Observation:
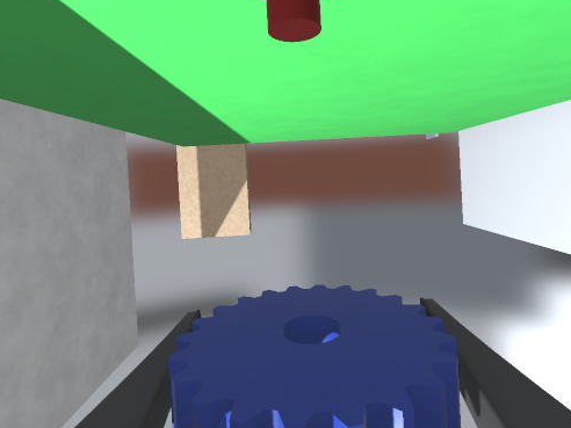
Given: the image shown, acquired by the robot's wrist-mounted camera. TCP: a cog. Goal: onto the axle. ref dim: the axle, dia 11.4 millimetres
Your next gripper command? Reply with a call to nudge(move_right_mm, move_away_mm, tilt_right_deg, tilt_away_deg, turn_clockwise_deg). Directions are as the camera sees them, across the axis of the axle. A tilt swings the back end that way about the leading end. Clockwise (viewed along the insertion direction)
nudge(-0.1, 0.0, 0, 0, 0)

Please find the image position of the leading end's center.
(311, 328)

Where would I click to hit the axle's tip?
(294, 31)

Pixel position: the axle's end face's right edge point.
(321, 29)

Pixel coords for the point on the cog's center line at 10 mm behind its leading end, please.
(314, 374)

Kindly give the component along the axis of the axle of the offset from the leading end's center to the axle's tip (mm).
63.9

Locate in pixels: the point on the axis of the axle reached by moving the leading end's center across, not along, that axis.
(311, 328)

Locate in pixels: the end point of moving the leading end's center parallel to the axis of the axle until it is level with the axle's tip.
(295, 31)
